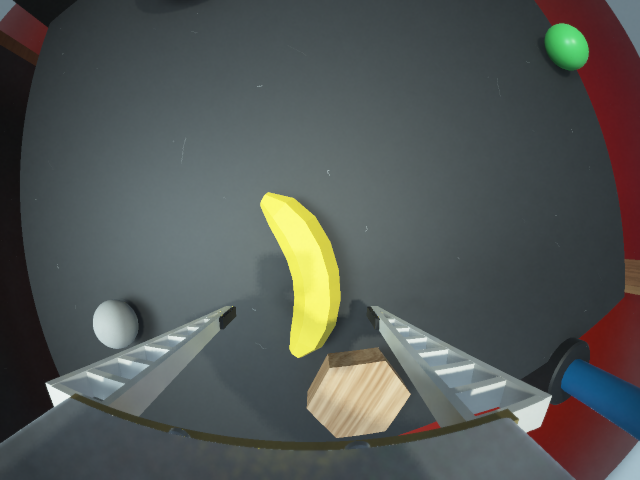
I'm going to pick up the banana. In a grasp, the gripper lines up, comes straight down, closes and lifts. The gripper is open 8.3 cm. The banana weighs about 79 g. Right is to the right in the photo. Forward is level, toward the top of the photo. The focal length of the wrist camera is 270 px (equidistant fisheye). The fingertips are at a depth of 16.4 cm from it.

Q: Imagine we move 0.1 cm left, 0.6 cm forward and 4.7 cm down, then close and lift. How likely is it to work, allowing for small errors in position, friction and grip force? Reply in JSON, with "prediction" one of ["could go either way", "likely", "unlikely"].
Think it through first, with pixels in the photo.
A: Open fingertips: [251, 287] and [355, 287]
Their height above the table: 0.3 cm
Way in: clear.
The fingers overlap it by 2.7 cm from their tips.
Width at the pads: 3.4 cm
Once gripped, the pads press on it head-on.
Weight: about 79 g
Center of mass: [306, 275], 1.4 cm horizontally from the middle of where it's gripped
The pads can hold that.
Answer: {"prediction": "likely"}

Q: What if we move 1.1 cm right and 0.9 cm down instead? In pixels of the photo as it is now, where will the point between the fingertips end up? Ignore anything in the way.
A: [317, 308]

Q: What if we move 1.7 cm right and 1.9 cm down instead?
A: [326, 305]
